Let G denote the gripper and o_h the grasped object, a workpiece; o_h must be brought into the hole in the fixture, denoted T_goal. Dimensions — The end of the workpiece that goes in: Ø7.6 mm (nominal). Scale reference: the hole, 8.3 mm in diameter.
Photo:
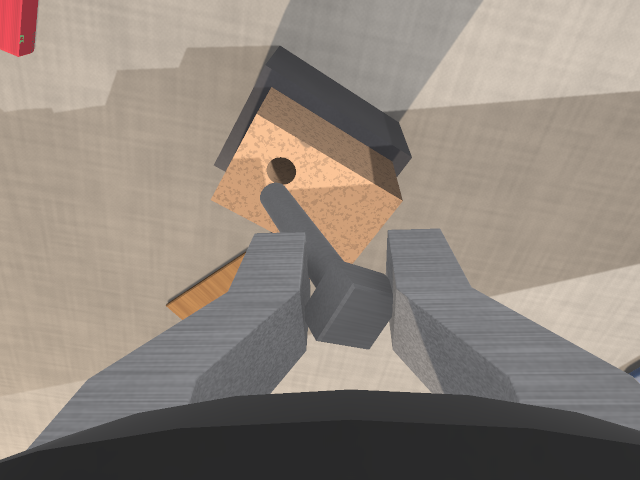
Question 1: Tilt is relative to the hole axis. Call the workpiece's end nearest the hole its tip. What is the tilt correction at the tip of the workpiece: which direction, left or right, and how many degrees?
Right, 24°

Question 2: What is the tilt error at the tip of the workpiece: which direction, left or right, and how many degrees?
Left, 24°

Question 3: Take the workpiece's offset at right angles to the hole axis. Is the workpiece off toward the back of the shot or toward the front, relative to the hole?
Toward the back
